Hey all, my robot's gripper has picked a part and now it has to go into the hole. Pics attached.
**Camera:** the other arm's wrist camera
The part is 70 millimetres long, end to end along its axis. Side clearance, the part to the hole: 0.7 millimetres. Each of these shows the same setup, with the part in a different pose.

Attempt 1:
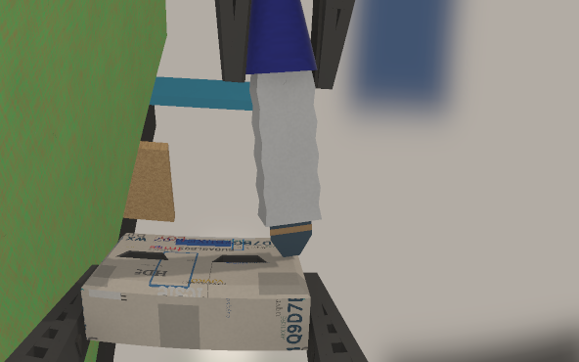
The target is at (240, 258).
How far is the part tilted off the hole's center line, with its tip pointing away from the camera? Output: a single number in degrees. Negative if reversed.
1.4

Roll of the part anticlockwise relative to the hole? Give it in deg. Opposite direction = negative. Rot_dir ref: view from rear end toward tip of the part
9.2

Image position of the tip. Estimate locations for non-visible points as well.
(291, 255)

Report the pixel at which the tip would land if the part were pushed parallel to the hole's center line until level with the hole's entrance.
(290, 256)

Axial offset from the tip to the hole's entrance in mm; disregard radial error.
0 mm

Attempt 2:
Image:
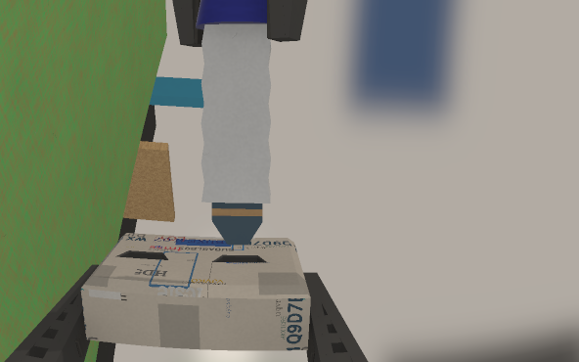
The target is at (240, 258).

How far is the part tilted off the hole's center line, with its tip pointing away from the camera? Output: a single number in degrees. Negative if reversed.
-2.3

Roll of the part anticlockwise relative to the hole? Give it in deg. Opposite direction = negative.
-3.3

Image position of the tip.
(237, 244)

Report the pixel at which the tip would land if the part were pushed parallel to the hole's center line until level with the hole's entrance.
(237, 282)

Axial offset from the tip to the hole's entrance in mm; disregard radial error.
10 mm

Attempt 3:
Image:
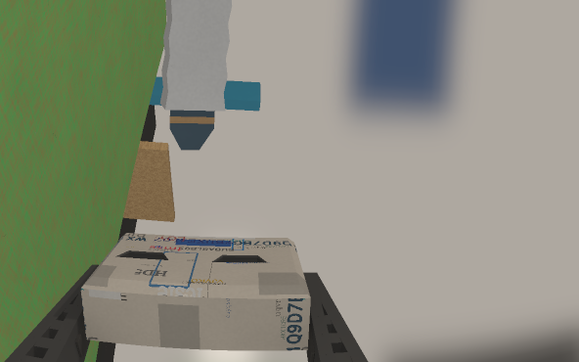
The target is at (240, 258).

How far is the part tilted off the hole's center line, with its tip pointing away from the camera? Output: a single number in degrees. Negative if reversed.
5.2

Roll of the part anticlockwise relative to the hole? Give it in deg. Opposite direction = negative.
17.1

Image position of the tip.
(189, 149)

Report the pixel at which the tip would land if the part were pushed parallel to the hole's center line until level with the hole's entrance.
(190, 258)

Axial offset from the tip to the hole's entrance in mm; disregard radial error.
30 mm

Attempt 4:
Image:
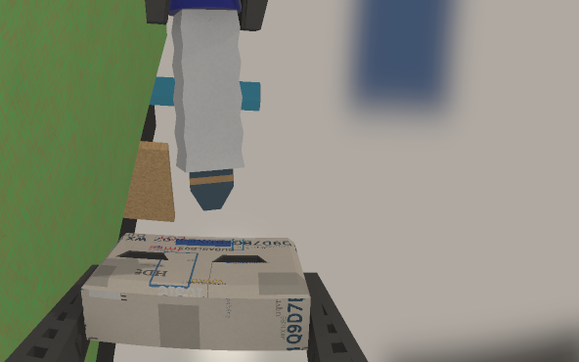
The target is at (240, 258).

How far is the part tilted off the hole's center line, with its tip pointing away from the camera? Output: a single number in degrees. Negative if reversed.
-0.9

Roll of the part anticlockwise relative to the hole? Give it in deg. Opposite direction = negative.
20.7

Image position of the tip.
(211, 209)

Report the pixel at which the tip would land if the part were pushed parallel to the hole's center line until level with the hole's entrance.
(211, 262)

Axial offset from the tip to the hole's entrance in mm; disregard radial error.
15 mm
